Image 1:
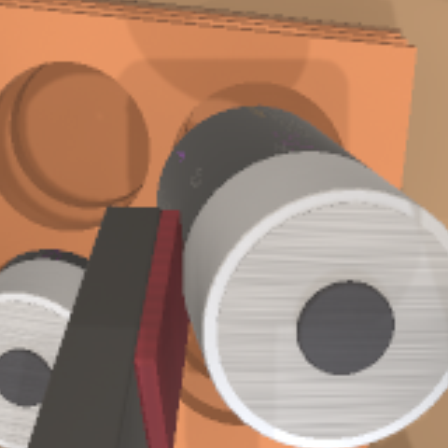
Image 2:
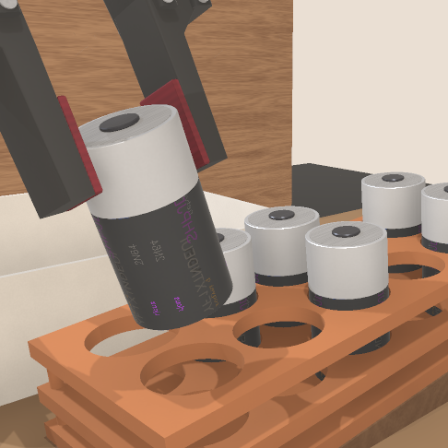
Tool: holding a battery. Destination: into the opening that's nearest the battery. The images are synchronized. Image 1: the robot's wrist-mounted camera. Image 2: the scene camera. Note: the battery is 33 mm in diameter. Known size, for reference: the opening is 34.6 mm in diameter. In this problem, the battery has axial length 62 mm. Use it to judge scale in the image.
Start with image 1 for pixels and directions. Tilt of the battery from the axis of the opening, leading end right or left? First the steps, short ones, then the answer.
Leading end at (252, 199)
50 mm back along its center line: (321, 295)
If it were straight, that would be at (230, 293)
The difference has a component of 90.6 px right
At about 8.02 px/mm, that's 90.6 / 8.02 = 11.3 mm
Its tail end leans asin(11.3 / 50) = 13° that way, so its leading end points left
So: left
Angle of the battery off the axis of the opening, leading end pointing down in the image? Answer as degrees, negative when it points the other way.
-1
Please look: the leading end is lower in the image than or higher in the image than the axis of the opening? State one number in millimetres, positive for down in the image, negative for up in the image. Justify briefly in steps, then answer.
Leading end at (252, 199), opening at (257, 169)
Gap along the axis ≈ 25.0 mm
Pushed straight in, it lands at (258, 169)
Its miss has a component of 0.5 px down in the image
Scale that way ≈ 4.98 px/mm
Offset = 0.5 / 4.98 = 0.1 mm
So: 0.1
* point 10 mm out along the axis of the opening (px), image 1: (255, 180)
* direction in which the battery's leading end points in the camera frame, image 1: [-0.23, -0.08, 0.97]
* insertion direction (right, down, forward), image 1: [0.00, -0.07, 1.00]
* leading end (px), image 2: (183, 299)
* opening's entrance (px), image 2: (192, 367)
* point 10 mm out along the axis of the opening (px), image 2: (189, 340)
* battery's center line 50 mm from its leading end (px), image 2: (133, 159)
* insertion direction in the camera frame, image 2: [0.05, 0.95, 0.30]
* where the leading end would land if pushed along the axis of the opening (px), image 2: (192, 367)
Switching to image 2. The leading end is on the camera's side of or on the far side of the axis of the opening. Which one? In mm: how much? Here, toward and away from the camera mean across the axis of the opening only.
camera's side, 0.1 mm
